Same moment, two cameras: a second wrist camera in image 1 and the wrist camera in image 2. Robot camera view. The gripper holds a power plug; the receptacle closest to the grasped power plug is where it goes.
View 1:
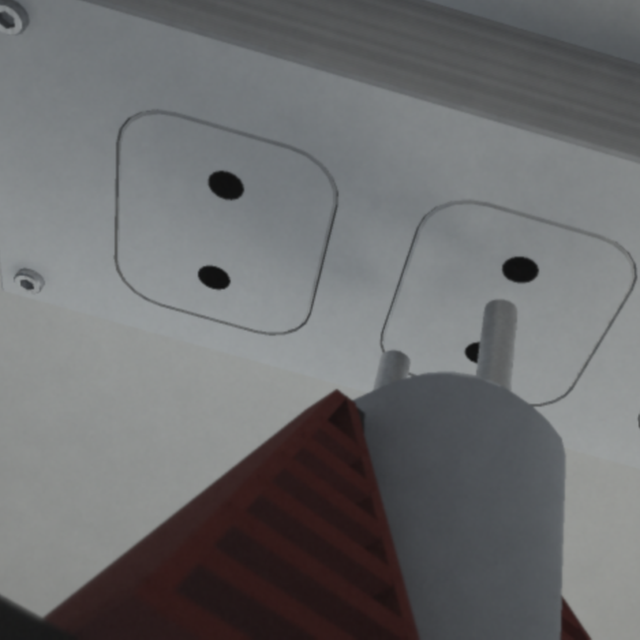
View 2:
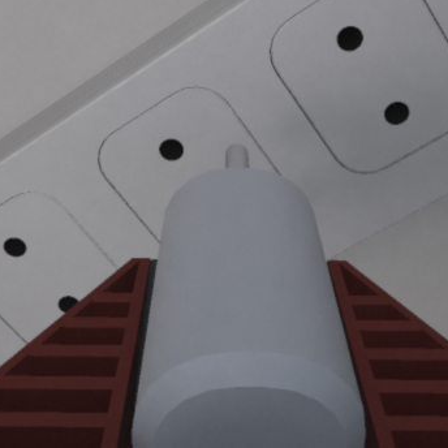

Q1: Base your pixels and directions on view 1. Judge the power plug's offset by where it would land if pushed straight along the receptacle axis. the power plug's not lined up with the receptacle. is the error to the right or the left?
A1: to the left
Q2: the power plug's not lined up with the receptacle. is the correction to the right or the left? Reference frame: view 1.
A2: to the right
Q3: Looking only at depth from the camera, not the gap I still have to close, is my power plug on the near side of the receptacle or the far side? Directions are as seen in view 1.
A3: It's on the near side.
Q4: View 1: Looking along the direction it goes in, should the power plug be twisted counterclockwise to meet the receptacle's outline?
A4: Yes.
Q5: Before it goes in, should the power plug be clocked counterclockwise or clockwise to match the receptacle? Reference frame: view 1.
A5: counterclockwise
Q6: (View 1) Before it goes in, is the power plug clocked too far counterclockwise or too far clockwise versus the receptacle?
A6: clockwise
